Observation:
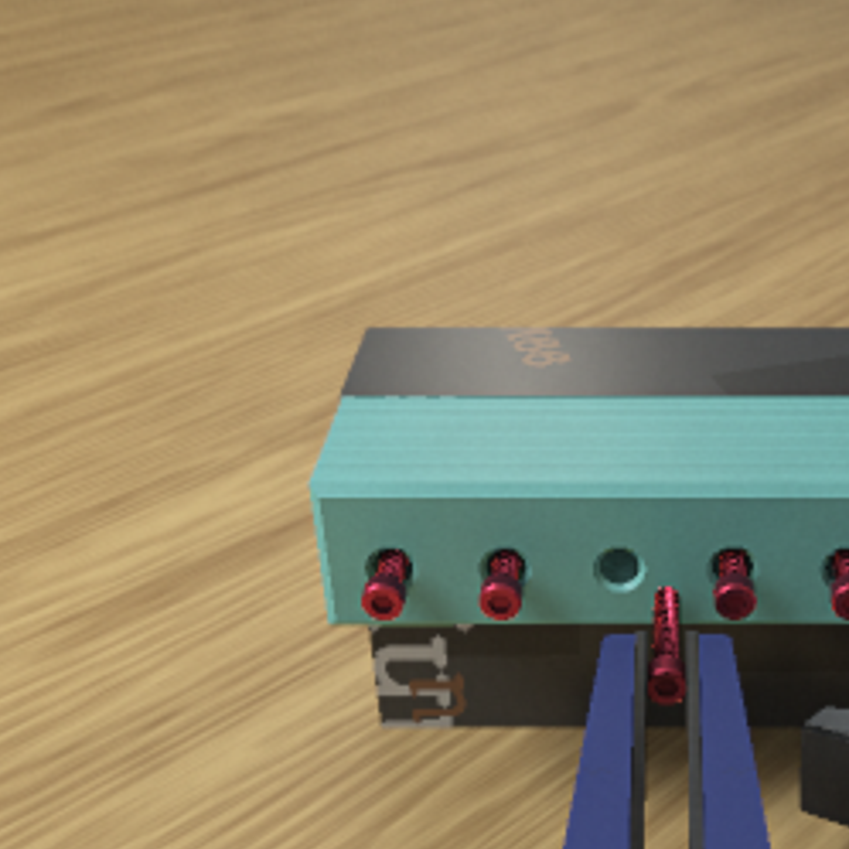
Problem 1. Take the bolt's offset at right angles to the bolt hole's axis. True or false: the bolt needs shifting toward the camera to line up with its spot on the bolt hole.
True

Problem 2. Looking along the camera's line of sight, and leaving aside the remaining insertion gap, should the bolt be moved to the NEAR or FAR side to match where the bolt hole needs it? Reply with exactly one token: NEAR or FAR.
NEAR

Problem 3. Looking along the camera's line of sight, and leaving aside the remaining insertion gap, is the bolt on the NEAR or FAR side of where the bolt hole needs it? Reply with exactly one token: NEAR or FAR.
FAR

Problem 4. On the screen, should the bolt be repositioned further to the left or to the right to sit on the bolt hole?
It should be repositioned further to the left.

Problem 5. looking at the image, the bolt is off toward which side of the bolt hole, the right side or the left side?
the right side

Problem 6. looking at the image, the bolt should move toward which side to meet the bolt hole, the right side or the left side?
the left side
